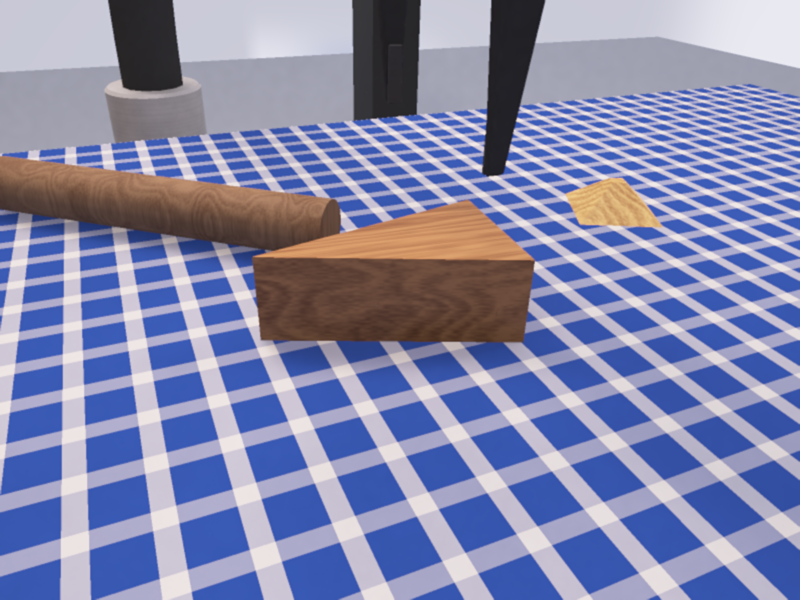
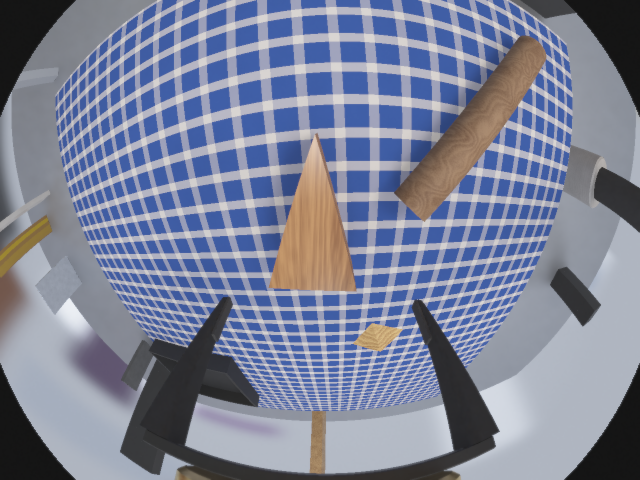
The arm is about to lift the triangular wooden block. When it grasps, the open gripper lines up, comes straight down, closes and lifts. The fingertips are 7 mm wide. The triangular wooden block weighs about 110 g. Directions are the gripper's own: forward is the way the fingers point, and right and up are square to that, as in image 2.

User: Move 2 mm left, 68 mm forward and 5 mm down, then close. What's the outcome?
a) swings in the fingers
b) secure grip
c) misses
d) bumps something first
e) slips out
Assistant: b
